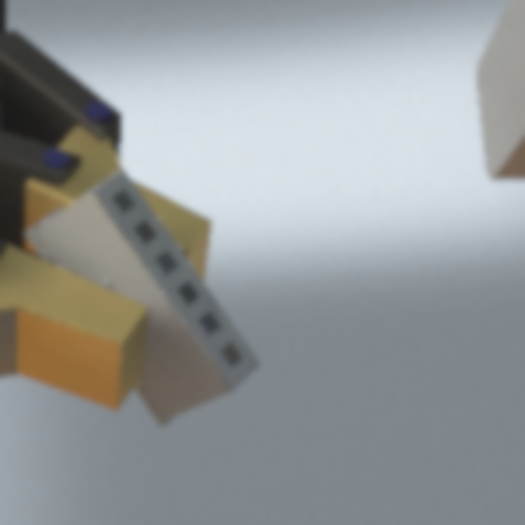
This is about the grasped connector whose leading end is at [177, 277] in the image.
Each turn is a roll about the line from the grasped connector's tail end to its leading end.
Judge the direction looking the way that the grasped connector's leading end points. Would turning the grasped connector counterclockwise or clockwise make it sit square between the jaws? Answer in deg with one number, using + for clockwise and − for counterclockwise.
12
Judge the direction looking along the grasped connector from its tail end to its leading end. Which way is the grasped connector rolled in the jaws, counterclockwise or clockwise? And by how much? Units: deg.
12° counterclockwise
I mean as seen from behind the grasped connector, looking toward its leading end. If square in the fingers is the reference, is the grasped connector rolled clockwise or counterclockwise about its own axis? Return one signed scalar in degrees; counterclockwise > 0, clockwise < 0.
12
